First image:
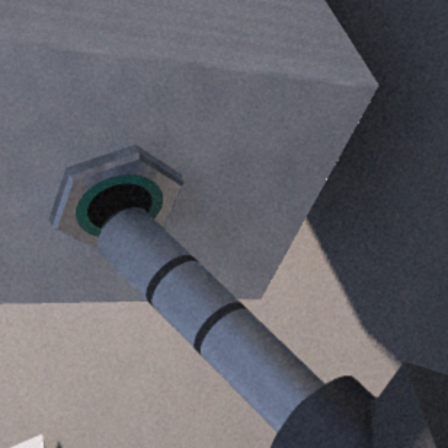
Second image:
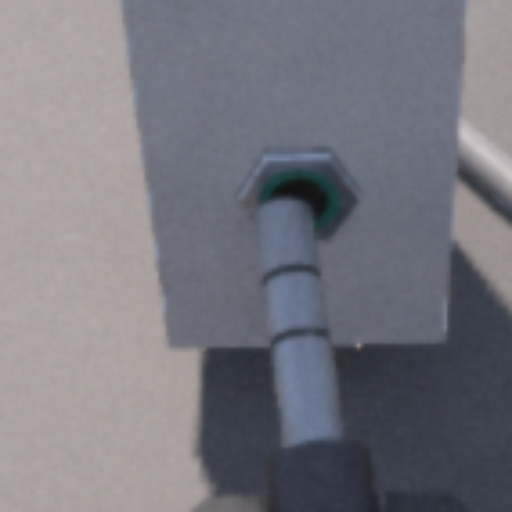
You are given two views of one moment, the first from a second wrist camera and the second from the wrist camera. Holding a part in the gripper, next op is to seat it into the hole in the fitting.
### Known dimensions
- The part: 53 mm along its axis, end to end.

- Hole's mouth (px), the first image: (119, 207)
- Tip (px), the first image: (117, 226)
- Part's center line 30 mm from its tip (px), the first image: (313, 420)
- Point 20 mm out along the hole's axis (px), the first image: (177, 359)
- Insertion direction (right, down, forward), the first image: [-0.39, -0.75, 0.54]
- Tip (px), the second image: (281, 207)
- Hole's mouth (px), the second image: (299, 201)
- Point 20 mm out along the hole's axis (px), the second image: (299, 326)
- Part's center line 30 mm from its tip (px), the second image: (317, 459)
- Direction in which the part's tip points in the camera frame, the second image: [-0.14, -0.90, 0.42]
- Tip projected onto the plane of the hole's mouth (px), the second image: (281, 202)
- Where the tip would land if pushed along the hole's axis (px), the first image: (115, 220)
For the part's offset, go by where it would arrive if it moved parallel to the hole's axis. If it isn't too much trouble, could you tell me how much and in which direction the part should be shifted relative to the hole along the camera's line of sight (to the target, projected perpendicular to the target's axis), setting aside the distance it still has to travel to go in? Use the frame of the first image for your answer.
2 mm toward the camera
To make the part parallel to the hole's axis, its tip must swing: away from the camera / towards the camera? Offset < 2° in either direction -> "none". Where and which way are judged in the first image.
Away
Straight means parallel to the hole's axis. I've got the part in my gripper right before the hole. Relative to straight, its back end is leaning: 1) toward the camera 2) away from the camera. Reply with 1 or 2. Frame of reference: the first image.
2
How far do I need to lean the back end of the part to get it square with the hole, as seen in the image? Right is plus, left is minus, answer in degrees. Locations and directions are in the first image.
-20°
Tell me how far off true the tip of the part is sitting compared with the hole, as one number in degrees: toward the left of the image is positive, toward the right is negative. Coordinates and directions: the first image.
20°
